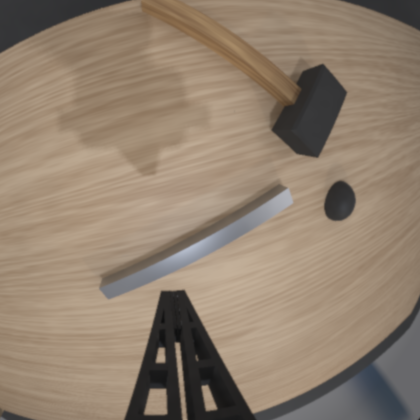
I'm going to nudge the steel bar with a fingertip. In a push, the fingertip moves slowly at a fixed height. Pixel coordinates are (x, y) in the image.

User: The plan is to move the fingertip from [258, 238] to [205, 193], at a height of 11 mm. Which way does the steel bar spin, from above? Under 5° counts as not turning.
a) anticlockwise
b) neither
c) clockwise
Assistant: a
